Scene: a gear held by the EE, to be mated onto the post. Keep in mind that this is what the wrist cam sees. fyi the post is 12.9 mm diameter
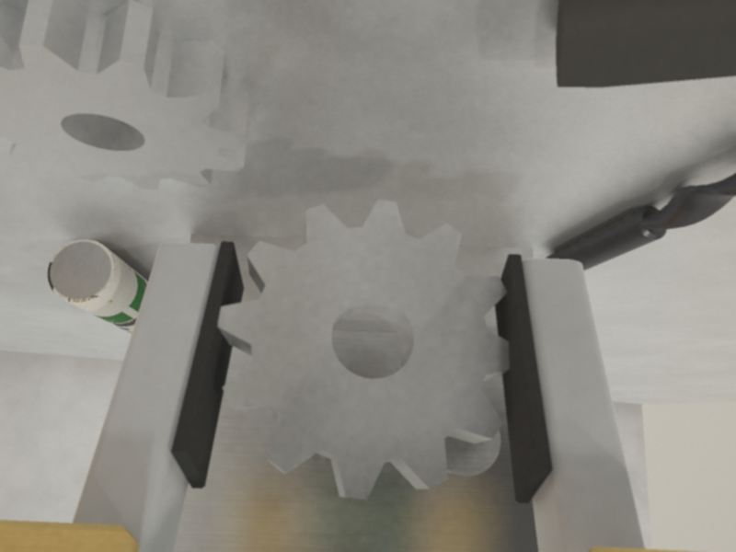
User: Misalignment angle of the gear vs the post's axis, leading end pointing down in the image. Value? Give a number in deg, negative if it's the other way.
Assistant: 4
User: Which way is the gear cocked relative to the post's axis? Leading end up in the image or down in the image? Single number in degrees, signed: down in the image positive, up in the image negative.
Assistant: 4
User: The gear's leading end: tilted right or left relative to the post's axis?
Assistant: Left
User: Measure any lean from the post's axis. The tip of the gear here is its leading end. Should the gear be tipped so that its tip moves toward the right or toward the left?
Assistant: Its tip should move toward the right.
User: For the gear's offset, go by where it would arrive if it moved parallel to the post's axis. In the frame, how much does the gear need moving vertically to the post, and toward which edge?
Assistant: 15.2 mm, toward the bottom edge
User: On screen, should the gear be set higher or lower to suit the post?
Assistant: lower
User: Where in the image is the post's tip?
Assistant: (465, 439)
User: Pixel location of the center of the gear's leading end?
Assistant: (365, 350)
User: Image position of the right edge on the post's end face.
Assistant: (500, 439)
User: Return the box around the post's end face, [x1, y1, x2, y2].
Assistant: [430, 403, 500, 476]
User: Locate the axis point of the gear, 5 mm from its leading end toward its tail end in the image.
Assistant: (368, 343)
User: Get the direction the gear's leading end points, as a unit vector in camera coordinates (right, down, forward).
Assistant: [-0.14, 0.32, 0.94]
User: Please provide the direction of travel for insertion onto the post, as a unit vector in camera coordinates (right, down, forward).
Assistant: [-0.01, 0.26, 0.97]
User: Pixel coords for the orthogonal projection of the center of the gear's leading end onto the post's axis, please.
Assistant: (473, 439)
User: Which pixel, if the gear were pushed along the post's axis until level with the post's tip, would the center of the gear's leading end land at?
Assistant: (364, 356)
